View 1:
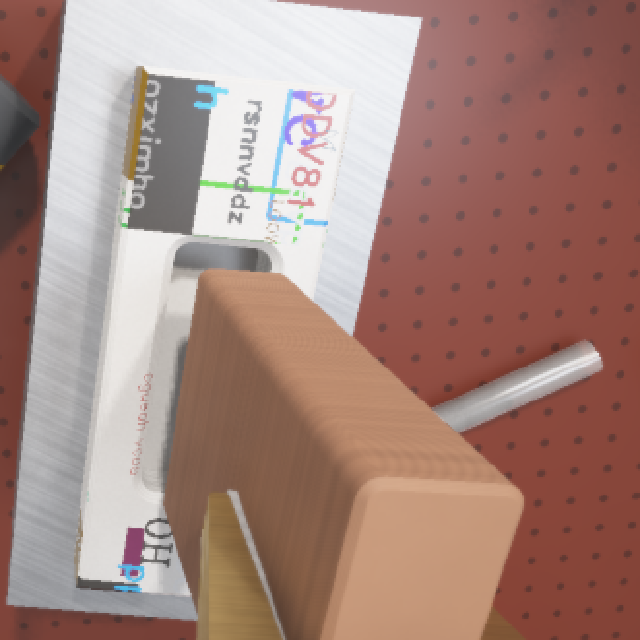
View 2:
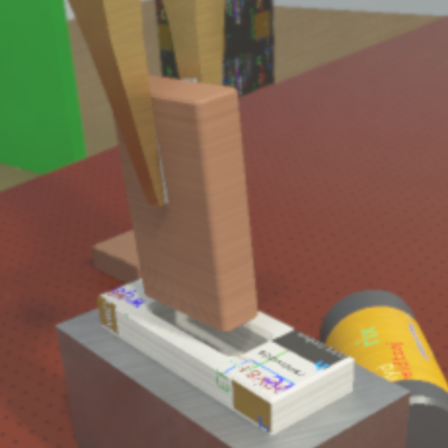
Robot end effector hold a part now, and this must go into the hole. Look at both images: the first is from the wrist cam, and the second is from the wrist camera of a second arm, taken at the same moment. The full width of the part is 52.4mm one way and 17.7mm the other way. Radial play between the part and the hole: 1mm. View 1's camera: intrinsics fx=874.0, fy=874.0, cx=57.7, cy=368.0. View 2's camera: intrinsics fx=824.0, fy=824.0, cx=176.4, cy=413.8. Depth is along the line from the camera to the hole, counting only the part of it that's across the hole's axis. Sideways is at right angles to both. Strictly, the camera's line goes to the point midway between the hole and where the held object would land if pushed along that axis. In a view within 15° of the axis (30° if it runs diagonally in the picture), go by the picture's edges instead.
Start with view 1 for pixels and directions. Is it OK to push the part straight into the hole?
No. Tilt the part's tail end 3.4° towards the camera, pivoting on its tip. Shift the part 1 mm left and 2 mm towards the camera. Then guide it straight in.
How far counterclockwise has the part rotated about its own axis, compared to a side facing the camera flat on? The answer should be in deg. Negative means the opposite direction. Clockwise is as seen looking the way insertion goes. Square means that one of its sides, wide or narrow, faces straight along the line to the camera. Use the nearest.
-35.6
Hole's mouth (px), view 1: [205, 378]
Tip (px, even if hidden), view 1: [222, 398]
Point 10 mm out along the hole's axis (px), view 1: [214, 395]
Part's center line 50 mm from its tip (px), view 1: [299, 535]
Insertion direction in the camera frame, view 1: [-0.02, -0.32, 0.95]
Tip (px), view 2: [199, 305]
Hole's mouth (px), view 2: [207, 321]
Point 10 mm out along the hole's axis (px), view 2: [205, 298]
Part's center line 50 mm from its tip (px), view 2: [182, 181]
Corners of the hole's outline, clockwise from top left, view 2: [147, 307], [185, 291], [272, 336], [232, 355]
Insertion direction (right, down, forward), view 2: [0.08, 0.82, 0.57]
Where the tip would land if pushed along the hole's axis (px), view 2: [200, 322]
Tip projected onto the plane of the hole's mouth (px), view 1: [215, 386]
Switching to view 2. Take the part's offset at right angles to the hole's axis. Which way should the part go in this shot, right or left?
It should go right.
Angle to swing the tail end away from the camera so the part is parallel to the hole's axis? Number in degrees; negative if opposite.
-1.0
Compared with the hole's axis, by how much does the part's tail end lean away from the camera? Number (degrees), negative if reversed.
1.0
